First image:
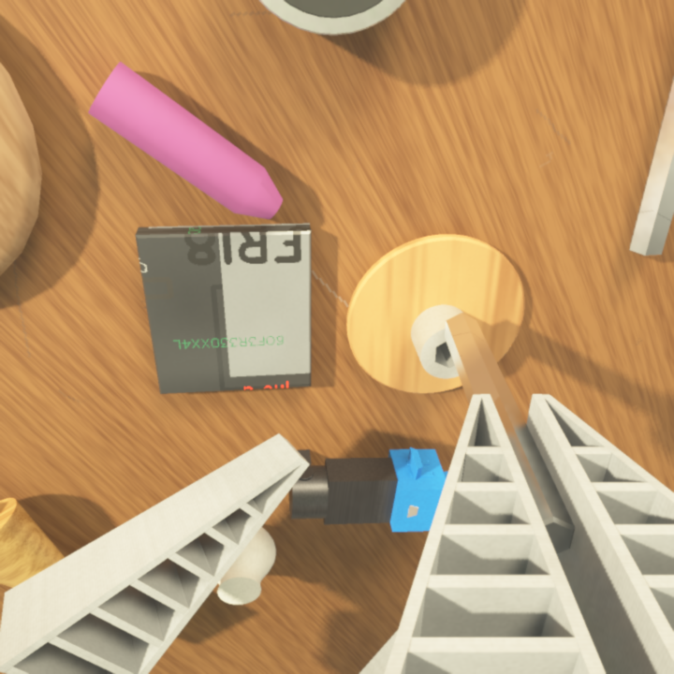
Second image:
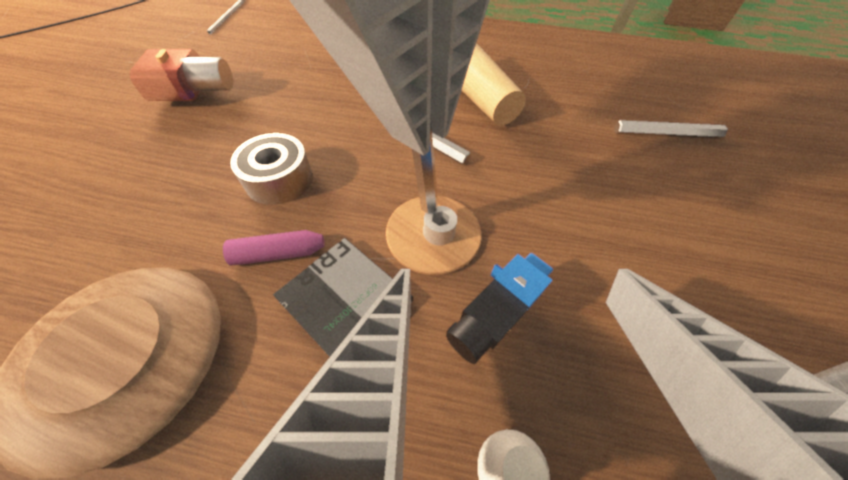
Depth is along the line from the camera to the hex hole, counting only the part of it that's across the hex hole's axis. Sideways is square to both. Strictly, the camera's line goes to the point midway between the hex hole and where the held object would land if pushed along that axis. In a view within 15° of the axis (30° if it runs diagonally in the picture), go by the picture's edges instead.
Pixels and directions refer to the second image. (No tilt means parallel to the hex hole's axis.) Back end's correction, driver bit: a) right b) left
a
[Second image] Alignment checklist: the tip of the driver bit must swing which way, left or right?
left
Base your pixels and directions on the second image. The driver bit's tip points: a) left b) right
b
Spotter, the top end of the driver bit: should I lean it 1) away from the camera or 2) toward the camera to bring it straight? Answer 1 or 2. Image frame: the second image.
1
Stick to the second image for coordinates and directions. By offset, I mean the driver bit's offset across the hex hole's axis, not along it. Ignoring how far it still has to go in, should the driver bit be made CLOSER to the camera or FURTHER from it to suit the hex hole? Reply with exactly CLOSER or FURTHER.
CLOSER
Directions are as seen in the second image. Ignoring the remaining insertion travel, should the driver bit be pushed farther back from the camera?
No.
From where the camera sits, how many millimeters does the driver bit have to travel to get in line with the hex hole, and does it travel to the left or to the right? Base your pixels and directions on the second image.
6.1 mm, to the right
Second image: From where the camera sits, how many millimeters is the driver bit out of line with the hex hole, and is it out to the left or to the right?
6.1 mm, to the left
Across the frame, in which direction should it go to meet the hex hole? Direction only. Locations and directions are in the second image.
right
